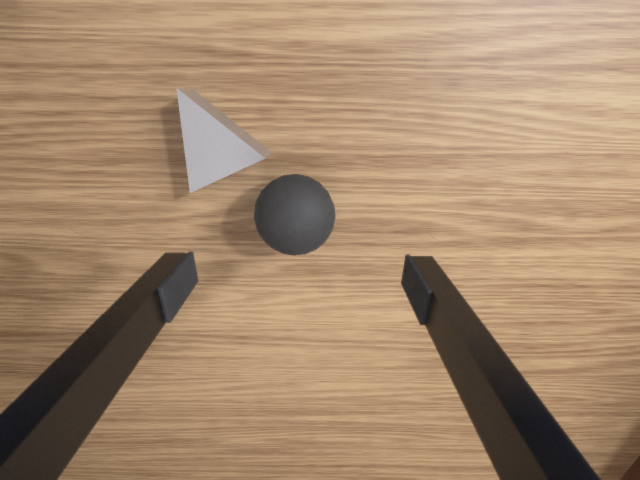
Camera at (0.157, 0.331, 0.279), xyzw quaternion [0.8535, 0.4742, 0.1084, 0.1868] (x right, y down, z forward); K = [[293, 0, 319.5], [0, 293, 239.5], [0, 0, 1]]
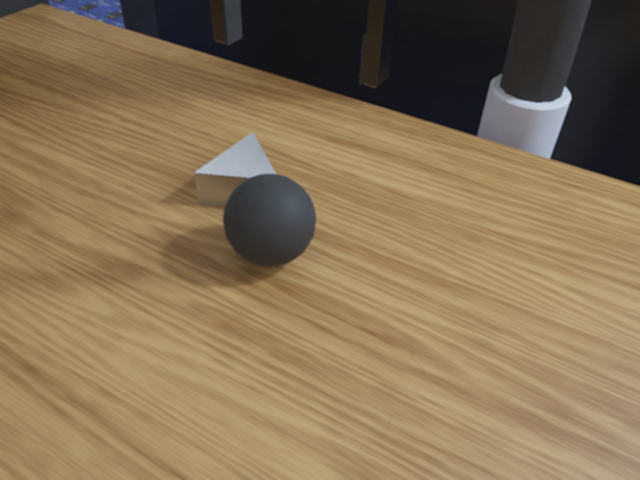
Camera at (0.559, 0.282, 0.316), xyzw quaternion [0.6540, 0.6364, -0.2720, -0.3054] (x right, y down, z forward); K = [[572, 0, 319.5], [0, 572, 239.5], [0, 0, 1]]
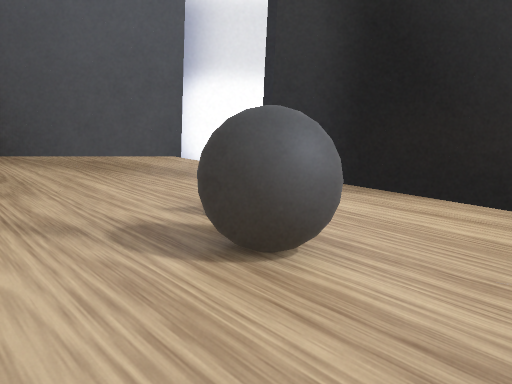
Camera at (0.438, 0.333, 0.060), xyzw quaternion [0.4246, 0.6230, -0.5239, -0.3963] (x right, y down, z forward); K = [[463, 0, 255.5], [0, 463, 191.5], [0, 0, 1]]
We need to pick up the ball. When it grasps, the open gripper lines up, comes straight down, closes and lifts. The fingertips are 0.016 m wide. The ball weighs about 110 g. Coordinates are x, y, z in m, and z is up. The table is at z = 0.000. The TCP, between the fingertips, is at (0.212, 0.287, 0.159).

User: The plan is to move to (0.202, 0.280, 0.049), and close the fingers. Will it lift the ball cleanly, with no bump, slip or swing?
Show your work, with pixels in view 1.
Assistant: Open fingertips: (233, 192) and (354, 194)
Their height above the table: 0.049 m
Way in: clear.
The fingers overlap it by 0.018 m from their tips.
They meet a corner or a slope.
That's too steep for friction to hold.
Answer: No.
